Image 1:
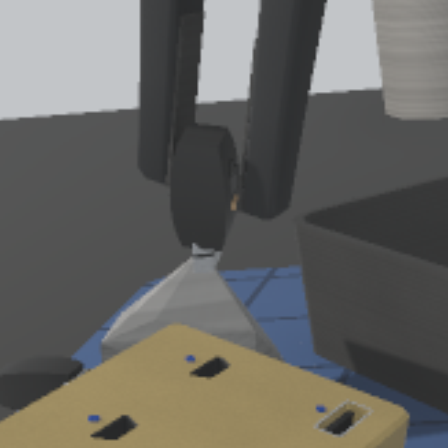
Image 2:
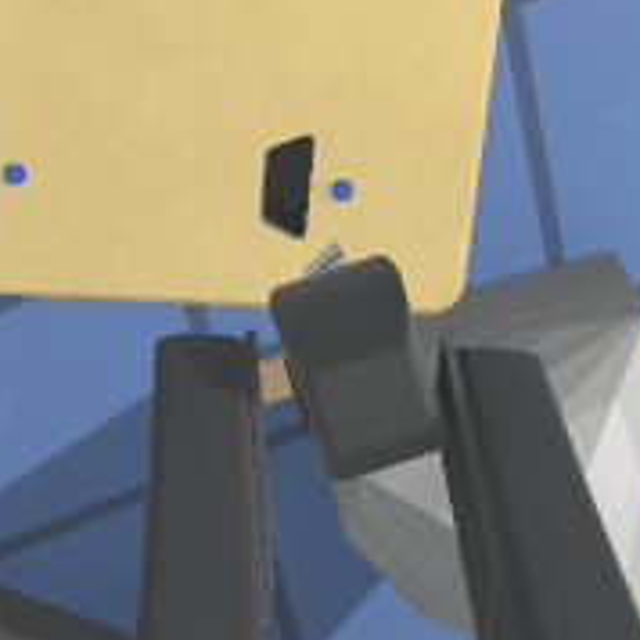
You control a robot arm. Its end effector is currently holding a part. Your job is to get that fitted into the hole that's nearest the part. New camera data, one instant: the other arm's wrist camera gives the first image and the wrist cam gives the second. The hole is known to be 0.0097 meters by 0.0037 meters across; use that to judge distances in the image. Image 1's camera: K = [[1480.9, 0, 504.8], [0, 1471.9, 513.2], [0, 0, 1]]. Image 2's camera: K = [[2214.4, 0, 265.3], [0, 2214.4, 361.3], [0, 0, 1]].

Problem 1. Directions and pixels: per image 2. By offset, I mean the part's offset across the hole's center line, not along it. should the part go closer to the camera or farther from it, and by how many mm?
closer to the camera, 0.7 mm
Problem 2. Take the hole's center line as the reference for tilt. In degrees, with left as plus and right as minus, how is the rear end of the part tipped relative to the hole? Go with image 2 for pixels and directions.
-3°
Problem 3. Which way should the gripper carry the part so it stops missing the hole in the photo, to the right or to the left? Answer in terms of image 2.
It should carry it to the left.
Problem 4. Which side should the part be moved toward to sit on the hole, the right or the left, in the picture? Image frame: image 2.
left
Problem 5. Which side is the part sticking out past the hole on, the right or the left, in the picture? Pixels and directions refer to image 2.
right
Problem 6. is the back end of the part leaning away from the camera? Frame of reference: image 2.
no
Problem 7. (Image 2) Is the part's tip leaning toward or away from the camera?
It's leaning away from the camera.
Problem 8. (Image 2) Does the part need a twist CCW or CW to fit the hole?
It needs a 21° twist CW.
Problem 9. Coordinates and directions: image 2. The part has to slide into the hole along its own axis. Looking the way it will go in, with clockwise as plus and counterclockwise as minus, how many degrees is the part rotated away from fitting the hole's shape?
-21°
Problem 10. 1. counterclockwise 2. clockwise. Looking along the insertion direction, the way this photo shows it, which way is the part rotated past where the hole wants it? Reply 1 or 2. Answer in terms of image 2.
1
